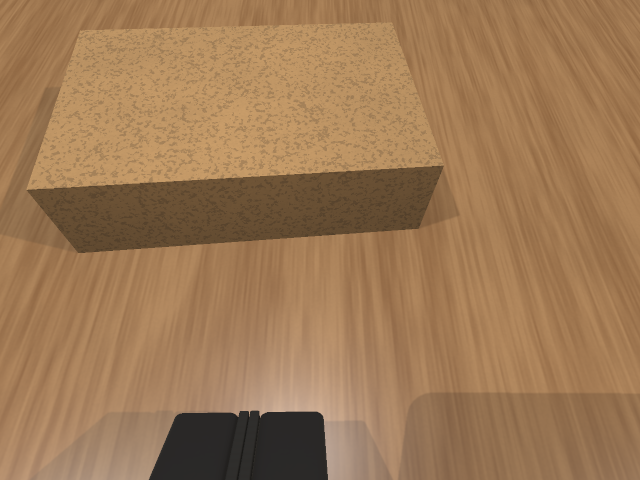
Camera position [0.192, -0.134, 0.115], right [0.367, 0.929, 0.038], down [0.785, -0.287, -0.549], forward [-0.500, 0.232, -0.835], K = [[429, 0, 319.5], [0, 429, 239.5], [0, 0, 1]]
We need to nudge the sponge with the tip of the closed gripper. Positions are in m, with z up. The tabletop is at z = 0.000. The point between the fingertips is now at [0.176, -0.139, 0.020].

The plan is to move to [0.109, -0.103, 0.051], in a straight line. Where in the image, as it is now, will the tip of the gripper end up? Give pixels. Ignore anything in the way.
[301, 74]

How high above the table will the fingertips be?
0.051 m

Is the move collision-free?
Yes.

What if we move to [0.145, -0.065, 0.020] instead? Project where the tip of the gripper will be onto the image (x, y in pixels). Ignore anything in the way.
[475, 225]

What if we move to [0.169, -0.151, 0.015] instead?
[188, 436]

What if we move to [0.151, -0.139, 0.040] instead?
[202, 292]

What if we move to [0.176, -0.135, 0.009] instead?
[273, 445]
